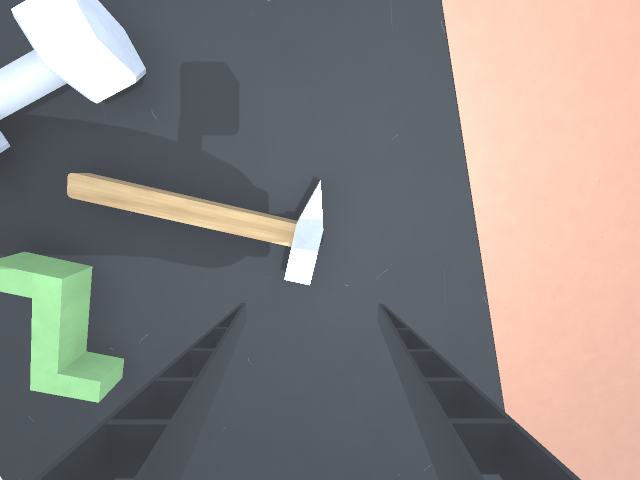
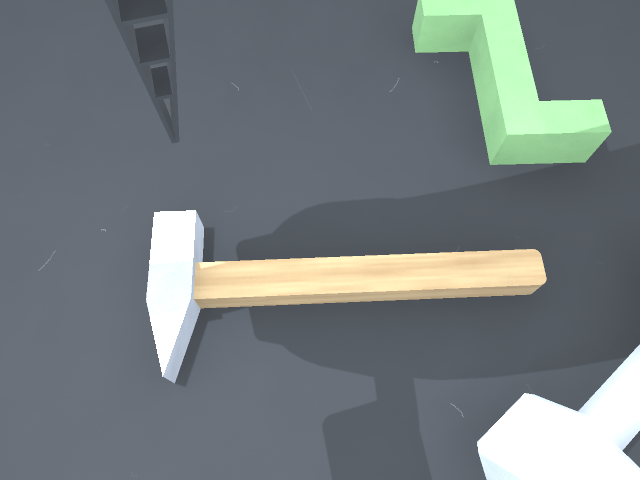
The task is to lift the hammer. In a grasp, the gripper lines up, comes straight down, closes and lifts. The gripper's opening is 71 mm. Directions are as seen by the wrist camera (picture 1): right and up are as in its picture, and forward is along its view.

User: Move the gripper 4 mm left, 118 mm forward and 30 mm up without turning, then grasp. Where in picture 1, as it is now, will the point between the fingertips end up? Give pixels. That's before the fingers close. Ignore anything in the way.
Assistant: (311, 249)

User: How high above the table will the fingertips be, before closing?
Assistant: 7 mm

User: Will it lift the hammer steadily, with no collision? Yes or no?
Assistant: Yes
